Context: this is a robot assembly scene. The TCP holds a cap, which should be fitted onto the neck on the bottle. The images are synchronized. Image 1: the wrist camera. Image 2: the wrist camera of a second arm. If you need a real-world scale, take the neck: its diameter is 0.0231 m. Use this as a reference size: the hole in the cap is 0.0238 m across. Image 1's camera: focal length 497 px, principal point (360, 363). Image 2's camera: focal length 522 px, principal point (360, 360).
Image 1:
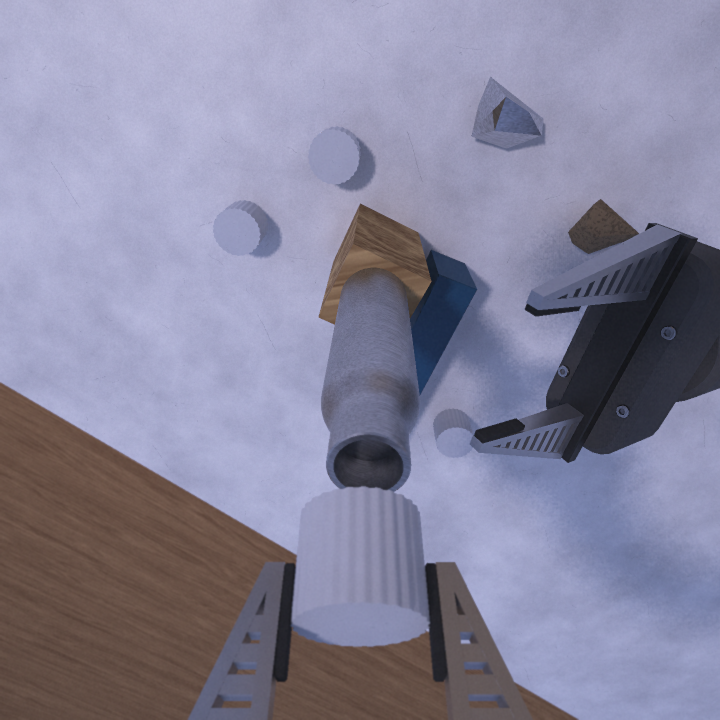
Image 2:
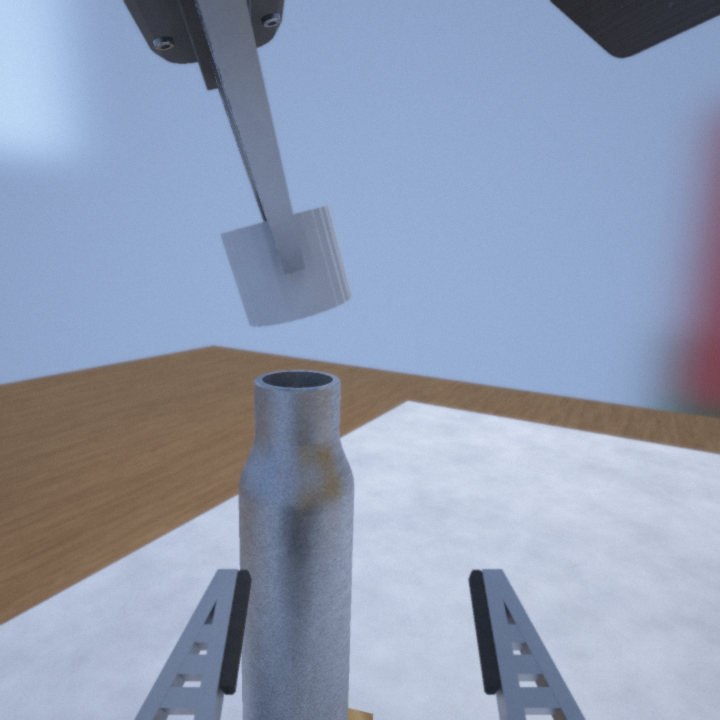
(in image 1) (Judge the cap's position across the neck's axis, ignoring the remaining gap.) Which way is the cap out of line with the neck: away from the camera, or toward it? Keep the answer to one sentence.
It is out of line toward the camera.
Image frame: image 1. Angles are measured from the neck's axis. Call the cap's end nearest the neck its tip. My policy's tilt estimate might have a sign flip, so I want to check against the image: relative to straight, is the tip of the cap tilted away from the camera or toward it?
The tip is tilted toward the camera.
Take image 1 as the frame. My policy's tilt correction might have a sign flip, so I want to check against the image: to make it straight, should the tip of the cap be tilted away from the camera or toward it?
The tip should be tilted away from the camera.
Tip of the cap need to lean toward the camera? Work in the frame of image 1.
No
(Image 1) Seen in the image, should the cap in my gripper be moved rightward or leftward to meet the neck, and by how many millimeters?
Rightward, 1.6 mm
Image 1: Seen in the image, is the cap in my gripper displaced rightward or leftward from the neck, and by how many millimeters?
Leftward, 1.6 mm
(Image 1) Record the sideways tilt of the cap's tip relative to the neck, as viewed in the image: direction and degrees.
Left, 2.3°
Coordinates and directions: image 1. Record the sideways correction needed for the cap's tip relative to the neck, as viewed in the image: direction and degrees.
Right, 2.3°
